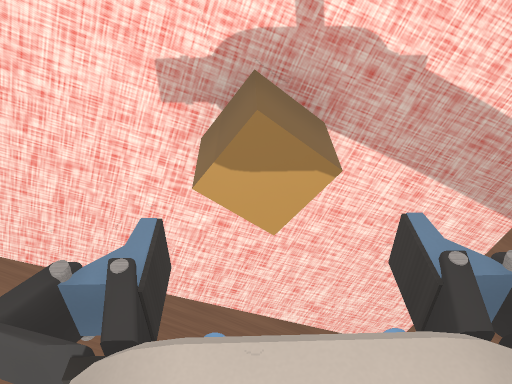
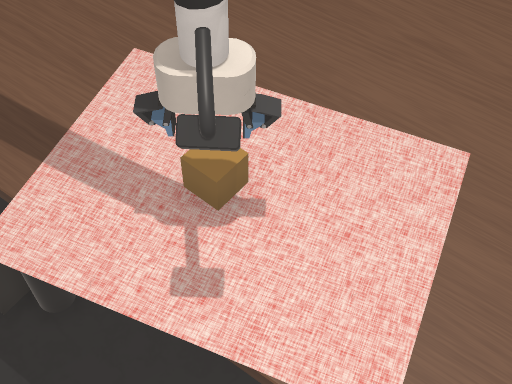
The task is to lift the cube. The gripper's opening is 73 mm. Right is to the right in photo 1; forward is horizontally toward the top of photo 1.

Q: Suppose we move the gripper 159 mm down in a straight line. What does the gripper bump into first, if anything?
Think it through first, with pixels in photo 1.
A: Path of the gripper's tip: (281, 241) to (262, 72)
Height above the table: 142 mm to -17 mm
After 127 mm, the body of the gripper hits the cube at (257, 109).
Answer: The cube
